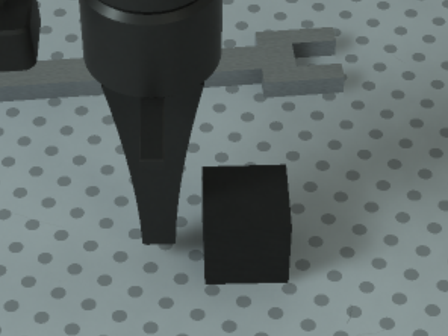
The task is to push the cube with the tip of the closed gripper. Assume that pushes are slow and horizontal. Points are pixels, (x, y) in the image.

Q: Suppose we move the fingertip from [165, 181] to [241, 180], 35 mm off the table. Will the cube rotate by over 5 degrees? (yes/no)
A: yes
